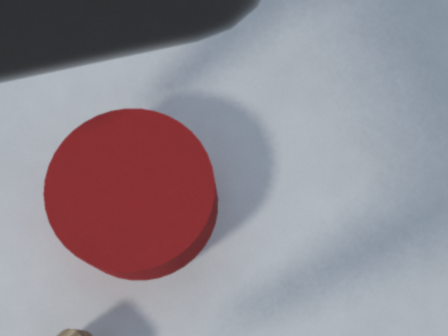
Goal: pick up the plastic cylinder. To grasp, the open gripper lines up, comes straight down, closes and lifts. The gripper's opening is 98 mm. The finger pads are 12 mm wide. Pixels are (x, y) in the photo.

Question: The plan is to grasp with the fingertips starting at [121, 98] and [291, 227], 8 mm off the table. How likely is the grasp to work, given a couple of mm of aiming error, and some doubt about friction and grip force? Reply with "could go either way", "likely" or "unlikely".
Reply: unlikely
